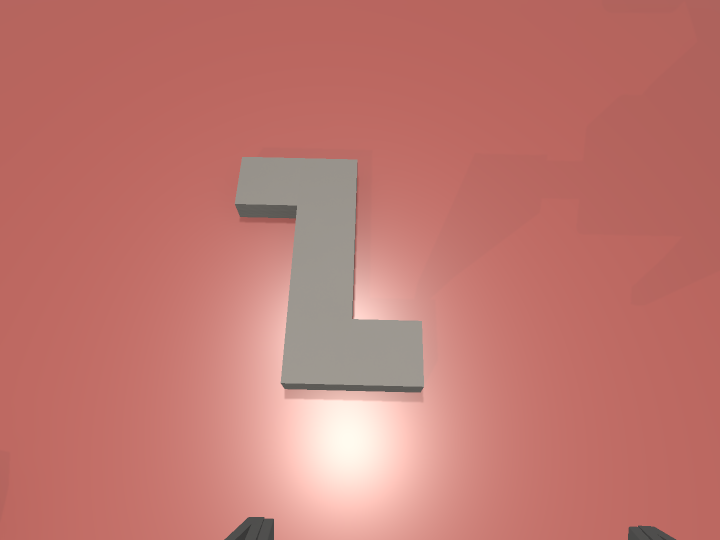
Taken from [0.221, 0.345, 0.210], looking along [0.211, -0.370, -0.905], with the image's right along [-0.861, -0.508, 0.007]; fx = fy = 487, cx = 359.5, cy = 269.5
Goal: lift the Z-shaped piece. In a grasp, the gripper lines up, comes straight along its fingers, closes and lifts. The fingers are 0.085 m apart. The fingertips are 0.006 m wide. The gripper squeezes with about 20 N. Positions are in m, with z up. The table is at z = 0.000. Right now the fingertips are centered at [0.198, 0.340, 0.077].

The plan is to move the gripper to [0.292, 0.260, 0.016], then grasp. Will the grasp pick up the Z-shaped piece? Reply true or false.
false

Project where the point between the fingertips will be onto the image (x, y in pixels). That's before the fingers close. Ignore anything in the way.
[318, 233]

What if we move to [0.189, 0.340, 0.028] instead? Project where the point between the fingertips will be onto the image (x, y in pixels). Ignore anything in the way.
[449, 539]
